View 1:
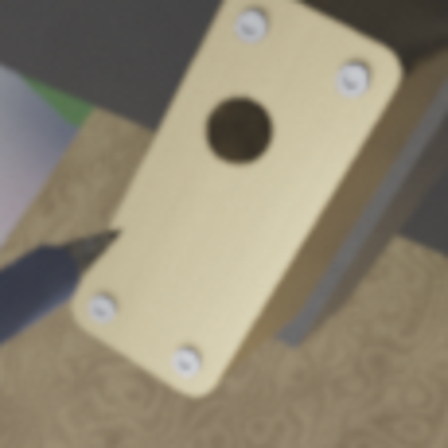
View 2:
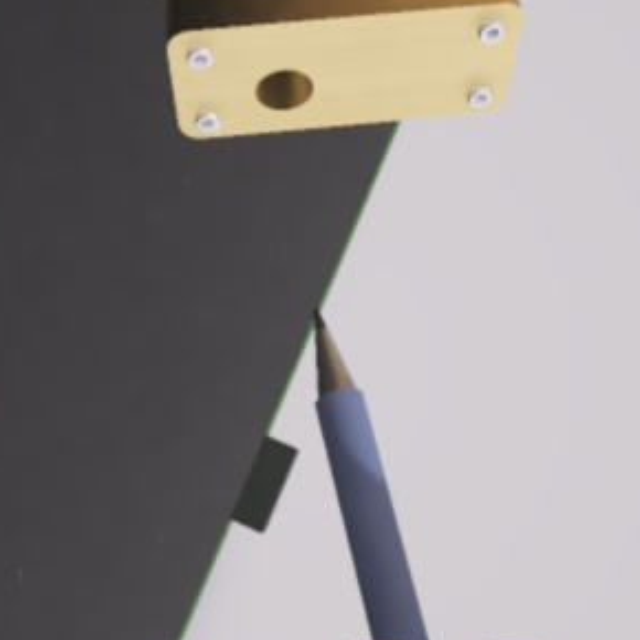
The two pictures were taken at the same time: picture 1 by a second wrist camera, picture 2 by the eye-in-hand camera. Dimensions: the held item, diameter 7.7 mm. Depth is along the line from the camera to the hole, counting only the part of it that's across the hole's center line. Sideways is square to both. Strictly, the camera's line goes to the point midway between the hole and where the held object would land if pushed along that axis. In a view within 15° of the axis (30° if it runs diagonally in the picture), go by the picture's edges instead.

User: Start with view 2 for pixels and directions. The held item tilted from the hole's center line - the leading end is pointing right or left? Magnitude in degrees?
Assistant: left, 6 degrees
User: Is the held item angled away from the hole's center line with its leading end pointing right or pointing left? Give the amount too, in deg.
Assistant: left, 6 degrees
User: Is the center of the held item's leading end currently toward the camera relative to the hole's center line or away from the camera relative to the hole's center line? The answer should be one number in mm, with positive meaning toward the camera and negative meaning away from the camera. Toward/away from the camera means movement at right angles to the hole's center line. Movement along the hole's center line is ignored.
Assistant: 4.4
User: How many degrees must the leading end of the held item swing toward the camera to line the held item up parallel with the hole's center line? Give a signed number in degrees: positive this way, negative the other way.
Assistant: -3
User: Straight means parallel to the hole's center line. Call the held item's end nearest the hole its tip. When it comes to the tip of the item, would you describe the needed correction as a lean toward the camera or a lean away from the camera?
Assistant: Away
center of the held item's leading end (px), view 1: [120, 230]
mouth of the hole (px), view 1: [238, 131]
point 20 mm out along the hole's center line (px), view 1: [186, 159]
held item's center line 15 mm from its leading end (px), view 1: [57, 270]
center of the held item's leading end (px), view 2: [316, 309]
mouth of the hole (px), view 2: [284, 90]
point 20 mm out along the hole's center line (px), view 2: [295, 176]
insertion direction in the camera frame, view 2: [-0.09, -0.87, 0.48]
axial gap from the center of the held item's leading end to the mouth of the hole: 50.4 mm
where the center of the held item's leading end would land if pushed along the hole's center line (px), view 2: [285, 73]
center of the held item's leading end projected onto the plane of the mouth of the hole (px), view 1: [262, 147]
